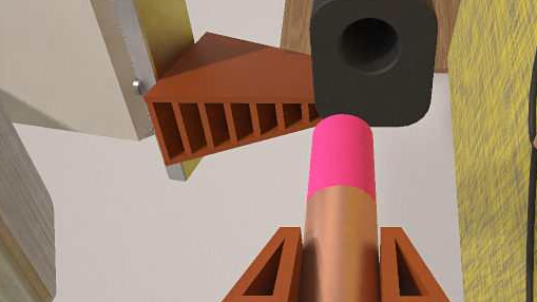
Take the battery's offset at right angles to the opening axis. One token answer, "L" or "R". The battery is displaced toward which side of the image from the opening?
L

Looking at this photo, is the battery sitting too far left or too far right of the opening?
It's sitting too far left.

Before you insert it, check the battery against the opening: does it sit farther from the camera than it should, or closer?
Farther

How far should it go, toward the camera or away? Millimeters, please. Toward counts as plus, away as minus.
+8 mm

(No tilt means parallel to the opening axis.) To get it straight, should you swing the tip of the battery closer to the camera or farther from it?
farther

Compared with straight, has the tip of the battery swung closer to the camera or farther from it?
closer
